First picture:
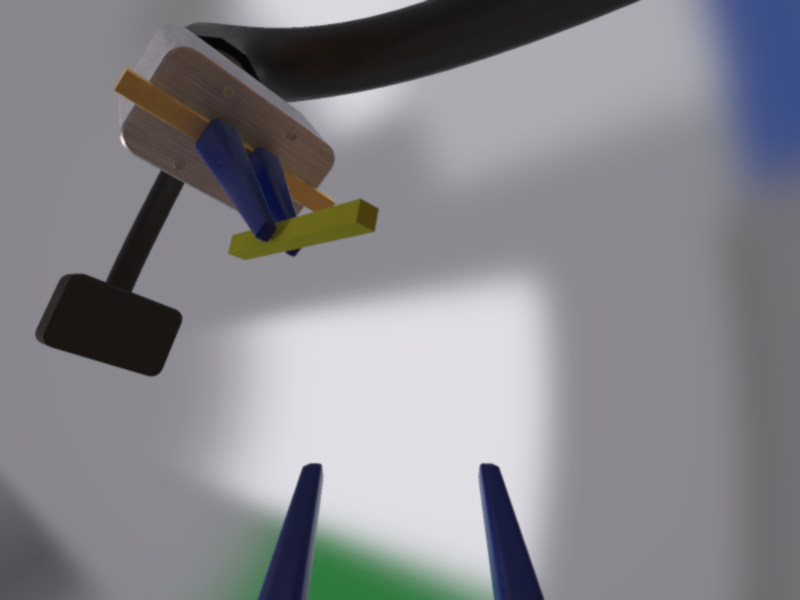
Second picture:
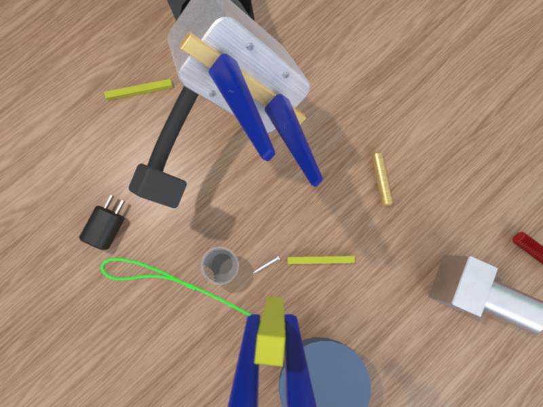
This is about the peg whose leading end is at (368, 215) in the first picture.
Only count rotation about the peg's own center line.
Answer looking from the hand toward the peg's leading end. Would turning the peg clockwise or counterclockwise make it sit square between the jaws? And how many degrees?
6° counterclockwise

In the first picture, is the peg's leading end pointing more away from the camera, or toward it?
toward

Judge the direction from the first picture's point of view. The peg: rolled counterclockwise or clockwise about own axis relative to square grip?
counterclockwise

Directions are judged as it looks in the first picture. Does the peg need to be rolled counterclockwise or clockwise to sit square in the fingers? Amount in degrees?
6° clockwise

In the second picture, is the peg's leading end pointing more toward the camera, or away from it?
away
